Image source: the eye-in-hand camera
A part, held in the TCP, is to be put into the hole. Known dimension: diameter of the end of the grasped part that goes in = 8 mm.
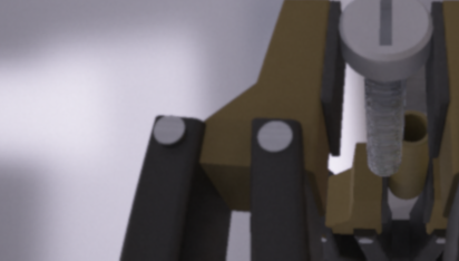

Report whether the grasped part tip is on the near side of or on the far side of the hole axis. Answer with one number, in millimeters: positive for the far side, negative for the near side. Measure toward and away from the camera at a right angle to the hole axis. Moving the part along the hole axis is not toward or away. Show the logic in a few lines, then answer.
Tip at (384, 162), hole at (411, 128)
Gap along the axis ≈ 2.2 mm
Pushed straight in, it lands at (384, 165)
Its miss has a component of 39.4 px to the near side
Scale that way ≈ 3.56 px/mm
Offset = 39.4 / 3.56 = 11.1 mm
Final answer: -11.1

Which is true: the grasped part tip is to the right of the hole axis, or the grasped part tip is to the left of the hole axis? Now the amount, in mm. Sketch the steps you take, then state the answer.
Tip at (384, 162), hole at (411, 128)
Gap along the axis ≈ 2.2 mm
Pushed straight in, it lands at (384, 165)
Its miss has a component of 24.9 px left
Scale that way ≈ 4.06 px/mm
Offset = 24.9 / 4.06 = 6.1 mm
Final answer: 6.1 mm left

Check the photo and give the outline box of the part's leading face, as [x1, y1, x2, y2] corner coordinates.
[368, 148, 400, 176]

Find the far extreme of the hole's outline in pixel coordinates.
(412, 113)

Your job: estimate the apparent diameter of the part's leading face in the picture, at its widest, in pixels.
32

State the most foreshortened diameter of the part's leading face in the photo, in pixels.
28

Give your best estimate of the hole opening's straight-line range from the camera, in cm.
13.6 cm
